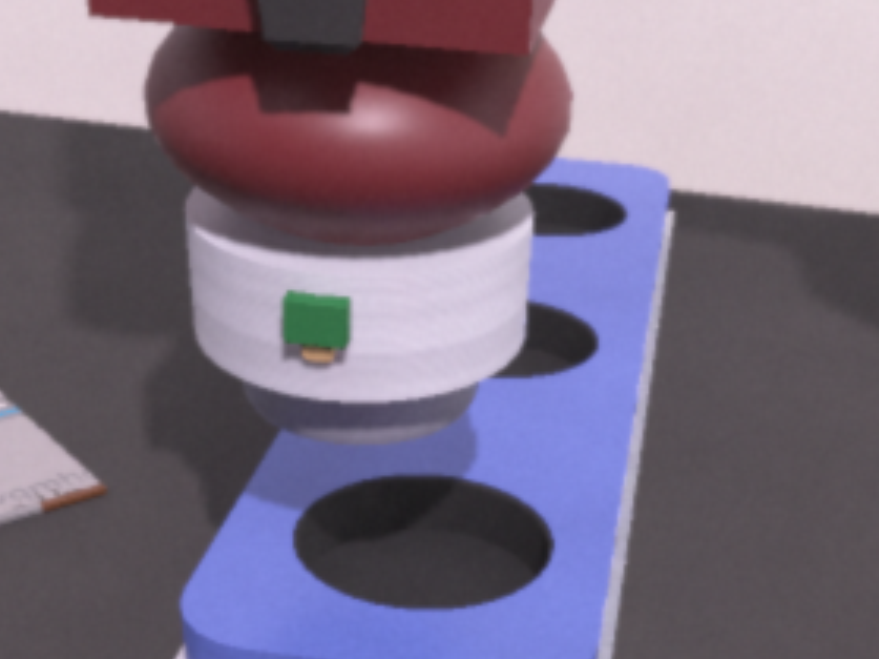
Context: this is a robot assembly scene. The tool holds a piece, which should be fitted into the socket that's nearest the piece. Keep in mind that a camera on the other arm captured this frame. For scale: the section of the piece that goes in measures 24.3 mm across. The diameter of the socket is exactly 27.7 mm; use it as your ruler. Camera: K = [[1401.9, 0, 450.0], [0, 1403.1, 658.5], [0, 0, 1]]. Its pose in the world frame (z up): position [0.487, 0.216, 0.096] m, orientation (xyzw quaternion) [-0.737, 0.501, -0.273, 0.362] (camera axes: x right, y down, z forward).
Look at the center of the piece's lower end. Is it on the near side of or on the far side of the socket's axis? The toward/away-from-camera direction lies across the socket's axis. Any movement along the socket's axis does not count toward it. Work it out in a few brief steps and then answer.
Tip at (361, 389), socket at (423, 537)
Gap along the axis ≈ 16.9 mm
Pushed straight in, it lands at (361, 530)
Its miss has a component of 5.7 px to the far side
Scale that way ≈ 4.7 px/mm
Offset = 5.7 / 4.7 = 1.2 mm
So: far side
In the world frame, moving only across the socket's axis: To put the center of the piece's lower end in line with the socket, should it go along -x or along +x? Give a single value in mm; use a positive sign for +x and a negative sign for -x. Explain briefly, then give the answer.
Move right ≈ 6.9 mm, along [0.37, -0.93, 0.00]
Move to the far side ≈ -1.2 mm, along [0.93, 0.37, 0.00]
x: 6.9 × 0.37 + -1.2 × 0.93 = 1.4 mm
So: 1.4
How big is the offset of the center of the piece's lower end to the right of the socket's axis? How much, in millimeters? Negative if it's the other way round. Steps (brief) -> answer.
Tip at (361, 389), socket at (423, 537)
Gap along the axis ≈ 16.9 mm
Pushed straight in, it lands at (361, 530)
Its miss has a component of 62.7 px left
Scale that way ≈ 9.08 px/mm
Offset = 62.7 / 9.08 = 6.9 mm
So: -6.9
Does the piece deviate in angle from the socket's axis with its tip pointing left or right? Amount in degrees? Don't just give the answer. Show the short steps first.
Tip at (361, 389)
30 mm back along its center line: (360, 88)
If it were straight, that would be at (361, 85)
The difference has a component of 1.1 px left
At about 11.08 px/mm, that's 1.1 / 11.08 = 0.1 mm
Its back end leans asin(0.1 / 30) = 0° that way
So: 0 deg
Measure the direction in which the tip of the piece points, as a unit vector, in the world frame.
[0.04, 0.01, -1.00]
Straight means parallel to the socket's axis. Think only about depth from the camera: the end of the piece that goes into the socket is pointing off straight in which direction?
Away from the camera
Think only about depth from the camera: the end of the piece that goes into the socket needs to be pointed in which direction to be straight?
Toward the camera
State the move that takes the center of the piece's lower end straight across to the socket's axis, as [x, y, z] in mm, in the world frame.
[1.4, -6.9, 0.0]
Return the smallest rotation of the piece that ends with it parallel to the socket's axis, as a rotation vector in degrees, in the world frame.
[-1, 2, 0]
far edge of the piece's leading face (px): (364, 340)
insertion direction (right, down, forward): [-0.04, 0.81, 0.59]
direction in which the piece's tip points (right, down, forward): [-0.04, 0.78, 0.62]
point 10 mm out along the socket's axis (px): (426, 455)
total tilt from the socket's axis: 2 deg
